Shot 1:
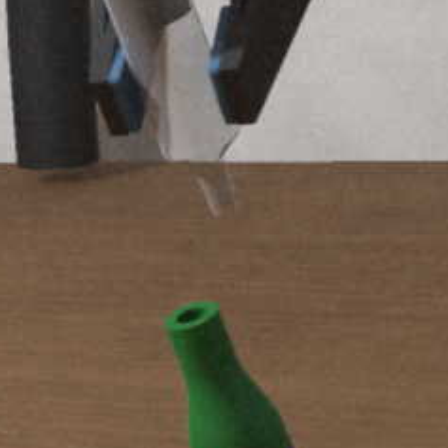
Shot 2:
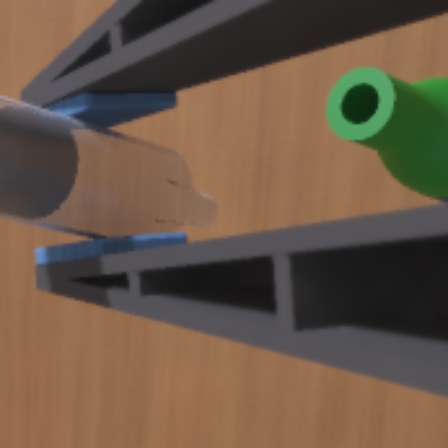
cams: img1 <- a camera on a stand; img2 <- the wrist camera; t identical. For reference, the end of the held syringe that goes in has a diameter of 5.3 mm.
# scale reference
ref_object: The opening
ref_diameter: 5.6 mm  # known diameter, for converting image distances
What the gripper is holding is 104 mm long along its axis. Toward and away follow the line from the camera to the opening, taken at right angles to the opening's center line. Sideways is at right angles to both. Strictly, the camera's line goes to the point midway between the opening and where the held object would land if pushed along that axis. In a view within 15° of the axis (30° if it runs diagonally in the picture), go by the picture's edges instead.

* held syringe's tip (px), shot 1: (226,209)
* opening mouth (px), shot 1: (191,315)
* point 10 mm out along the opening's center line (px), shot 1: (171,264)
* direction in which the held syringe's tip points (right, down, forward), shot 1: [0.34, 0.91, 0.24]
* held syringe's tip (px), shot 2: (203,211)
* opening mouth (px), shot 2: (359,103)
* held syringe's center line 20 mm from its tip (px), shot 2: (109,186)
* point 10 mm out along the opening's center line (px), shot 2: (322,88)
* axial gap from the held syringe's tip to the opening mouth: 21.6 mm
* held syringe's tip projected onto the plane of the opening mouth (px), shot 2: (290,233)
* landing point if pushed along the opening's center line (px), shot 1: (269,326)

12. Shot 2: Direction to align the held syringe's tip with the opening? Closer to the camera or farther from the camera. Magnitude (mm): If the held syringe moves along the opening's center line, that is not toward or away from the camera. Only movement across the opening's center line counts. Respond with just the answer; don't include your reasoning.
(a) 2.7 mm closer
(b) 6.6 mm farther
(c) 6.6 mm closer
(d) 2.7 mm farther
a

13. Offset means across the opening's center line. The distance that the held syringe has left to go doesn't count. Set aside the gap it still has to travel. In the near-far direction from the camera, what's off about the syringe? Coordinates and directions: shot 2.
It's too far from the camera.

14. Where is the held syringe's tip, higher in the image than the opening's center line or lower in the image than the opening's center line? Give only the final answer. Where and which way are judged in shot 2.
lower

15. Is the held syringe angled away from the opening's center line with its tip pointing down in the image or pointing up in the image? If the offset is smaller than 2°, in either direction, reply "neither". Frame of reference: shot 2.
neither

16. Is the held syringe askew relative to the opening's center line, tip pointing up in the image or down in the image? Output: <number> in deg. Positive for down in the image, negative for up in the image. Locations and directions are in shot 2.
0

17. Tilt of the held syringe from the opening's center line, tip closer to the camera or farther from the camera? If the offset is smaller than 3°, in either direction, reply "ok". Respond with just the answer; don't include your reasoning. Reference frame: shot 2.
ok
